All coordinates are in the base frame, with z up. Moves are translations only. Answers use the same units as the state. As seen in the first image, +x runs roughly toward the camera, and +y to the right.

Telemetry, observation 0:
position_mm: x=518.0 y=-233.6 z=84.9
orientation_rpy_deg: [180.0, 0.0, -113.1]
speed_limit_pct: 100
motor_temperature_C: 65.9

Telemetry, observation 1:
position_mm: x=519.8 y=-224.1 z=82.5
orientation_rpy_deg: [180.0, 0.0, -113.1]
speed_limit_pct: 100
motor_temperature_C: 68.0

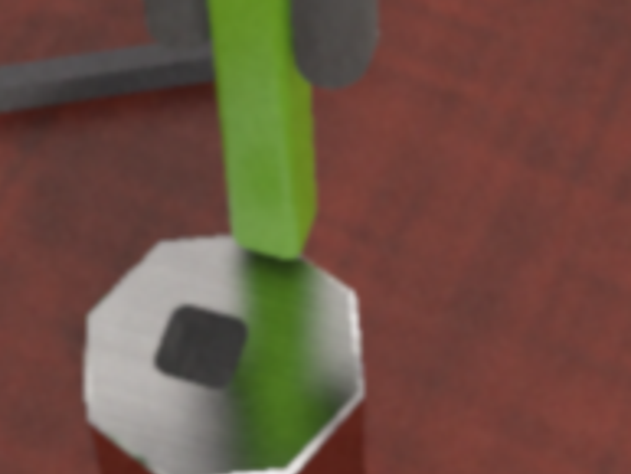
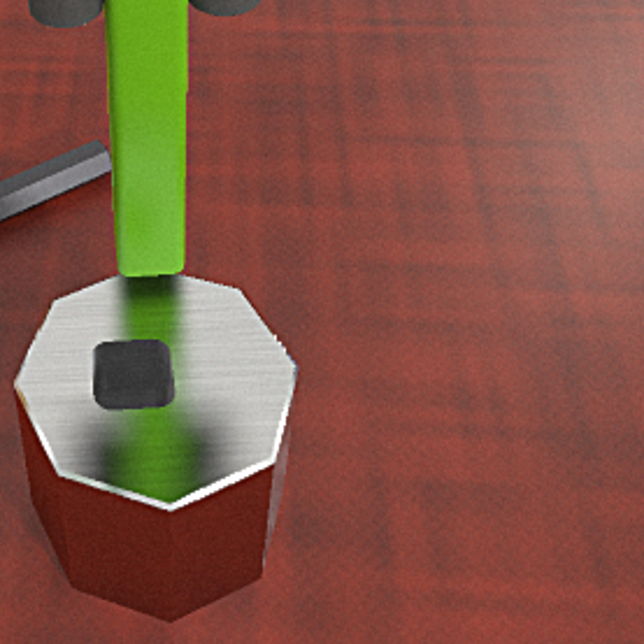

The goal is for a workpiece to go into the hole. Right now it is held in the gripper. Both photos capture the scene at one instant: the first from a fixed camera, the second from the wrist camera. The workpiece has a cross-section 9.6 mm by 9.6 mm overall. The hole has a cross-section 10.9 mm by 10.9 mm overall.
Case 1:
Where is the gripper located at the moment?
x=519.8 y=-224.1 z=82.5
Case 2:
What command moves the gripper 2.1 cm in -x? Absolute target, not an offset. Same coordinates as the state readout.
x=498.8 y=-224.1 z=82.5
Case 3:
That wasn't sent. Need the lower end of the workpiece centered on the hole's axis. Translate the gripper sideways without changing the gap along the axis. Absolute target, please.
x=535.5 y=-235.1 z=82.5
